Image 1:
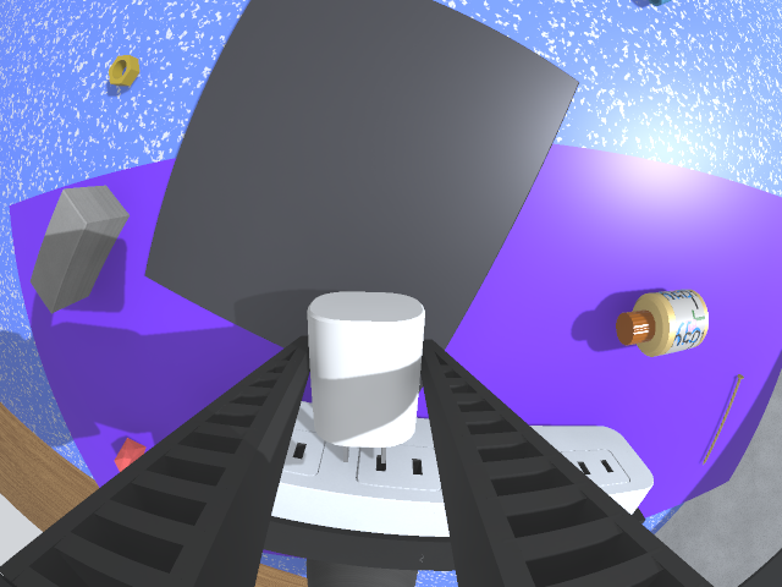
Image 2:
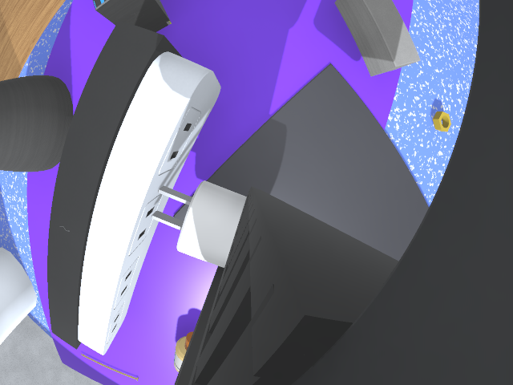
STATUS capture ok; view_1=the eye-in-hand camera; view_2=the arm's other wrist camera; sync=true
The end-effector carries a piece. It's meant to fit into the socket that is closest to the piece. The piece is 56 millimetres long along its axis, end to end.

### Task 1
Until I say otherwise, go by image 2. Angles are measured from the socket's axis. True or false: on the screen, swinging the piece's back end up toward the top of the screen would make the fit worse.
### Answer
True
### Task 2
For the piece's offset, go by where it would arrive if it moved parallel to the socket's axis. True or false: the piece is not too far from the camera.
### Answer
True
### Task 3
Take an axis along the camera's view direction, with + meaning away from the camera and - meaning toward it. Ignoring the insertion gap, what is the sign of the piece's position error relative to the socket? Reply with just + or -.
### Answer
-
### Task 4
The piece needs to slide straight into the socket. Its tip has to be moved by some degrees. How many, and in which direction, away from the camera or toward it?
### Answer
2.7 degrees, toward the camera.
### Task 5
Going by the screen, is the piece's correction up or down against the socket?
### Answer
The correction is down on the screen.
